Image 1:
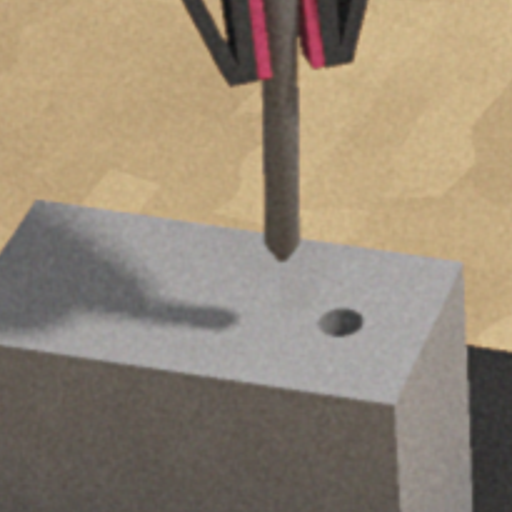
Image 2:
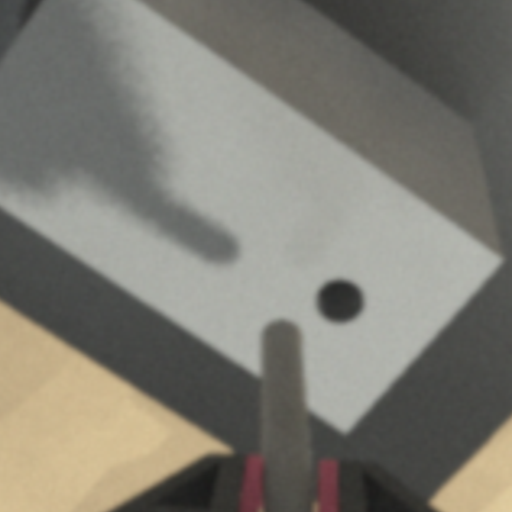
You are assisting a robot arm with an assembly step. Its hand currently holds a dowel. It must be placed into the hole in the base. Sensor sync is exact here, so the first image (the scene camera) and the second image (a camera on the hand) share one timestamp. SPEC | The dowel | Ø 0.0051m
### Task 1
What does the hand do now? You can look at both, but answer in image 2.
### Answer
Tilt the dowel's tail end 3° left, pivoting on its tip. Move the dowel 7 mm right and 2 mm to the far side. Then slide it straight in.
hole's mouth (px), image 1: (340,322)
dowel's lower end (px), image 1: (282,259)
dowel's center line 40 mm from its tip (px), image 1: (279,19)
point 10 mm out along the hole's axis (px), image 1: (337,268)
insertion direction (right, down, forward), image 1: [-0.07, 0.83, 0.55]
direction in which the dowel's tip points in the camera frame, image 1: [-0.10, 0.85, 0.51]
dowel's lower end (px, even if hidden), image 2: (281,326)
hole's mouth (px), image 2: (340,301)
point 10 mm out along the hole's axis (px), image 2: (339,338)
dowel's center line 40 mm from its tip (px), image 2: (288,508)
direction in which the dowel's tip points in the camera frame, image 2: [-0.02, -0.44, 0.90]
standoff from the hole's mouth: 12 mm
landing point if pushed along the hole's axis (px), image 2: (284,283)
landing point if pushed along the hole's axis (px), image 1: (287,325)
